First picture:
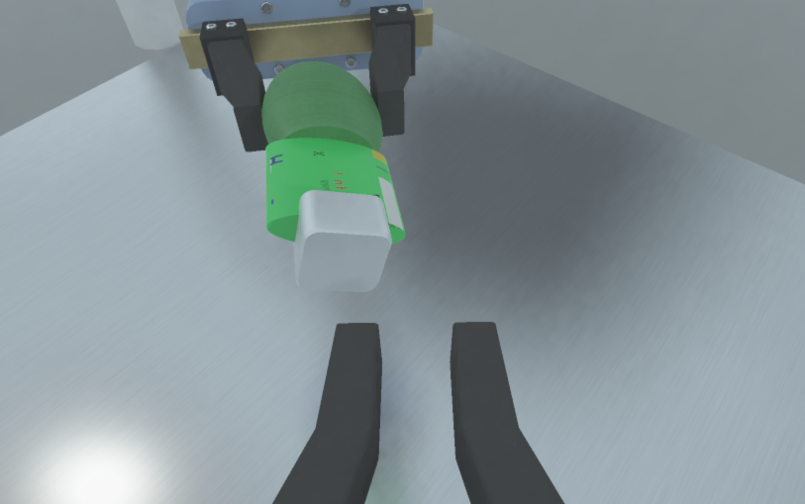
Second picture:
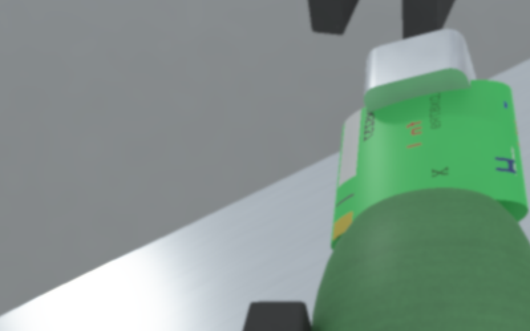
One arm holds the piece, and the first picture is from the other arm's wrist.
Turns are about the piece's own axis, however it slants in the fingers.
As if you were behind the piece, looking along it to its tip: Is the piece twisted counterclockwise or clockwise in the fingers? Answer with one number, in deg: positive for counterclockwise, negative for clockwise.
15.9
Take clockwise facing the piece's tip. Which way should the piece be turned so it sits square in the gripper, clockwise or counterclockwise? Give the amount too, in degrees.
counterclockwise, 15.9°
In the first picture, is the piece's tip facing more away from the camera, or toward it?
toward
